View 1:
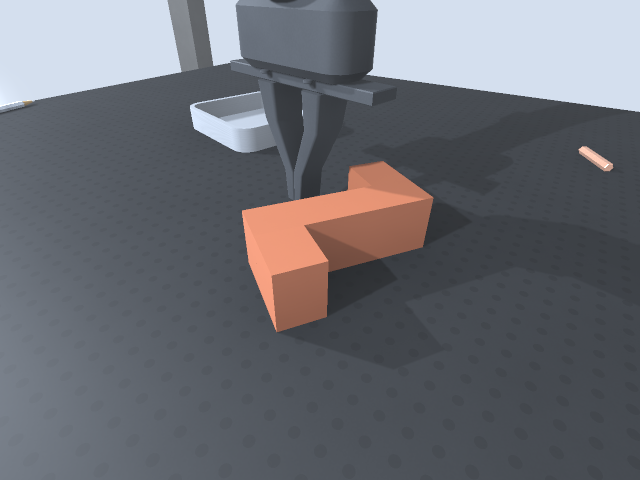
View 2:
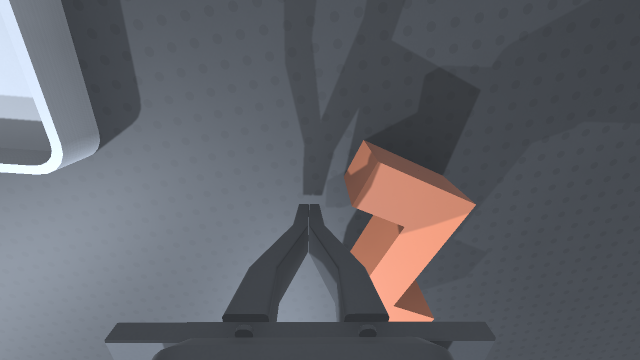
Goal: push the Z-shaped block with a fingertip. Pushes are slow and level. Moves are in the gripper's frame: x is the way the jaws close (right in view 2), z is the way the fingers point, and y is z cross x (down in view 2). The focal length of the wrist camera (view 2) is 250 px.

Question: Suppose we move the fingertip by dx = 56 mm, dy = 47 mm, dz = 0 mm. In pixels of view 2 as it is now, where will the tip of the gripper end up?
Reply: (394, 279)

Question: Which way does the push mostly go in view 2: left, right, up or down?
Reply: right

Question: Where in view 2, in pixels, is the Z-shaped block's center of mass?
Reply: (389, 249)

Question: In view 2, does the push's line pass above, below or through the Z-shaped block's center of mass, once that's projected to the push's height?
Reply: Below it

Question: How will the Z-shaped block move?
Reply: It slides, and turns counterclockwise by about 30° (seen from above).
